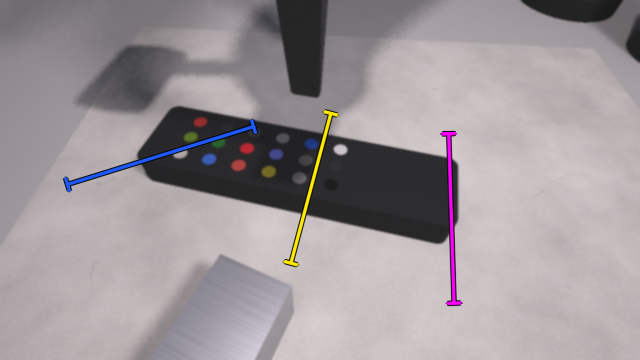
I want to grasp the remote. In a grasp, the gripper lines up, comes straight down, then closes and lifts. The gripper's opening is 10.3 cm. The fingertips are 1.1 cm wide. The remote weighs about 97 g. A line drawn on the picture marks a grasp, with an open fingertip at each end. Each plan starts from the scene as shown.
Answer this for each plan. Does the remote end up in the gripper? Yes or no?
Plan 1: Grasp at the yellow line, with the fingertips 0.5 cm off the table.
Yes
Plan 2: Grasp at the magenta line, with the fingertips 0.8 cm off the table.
Yes
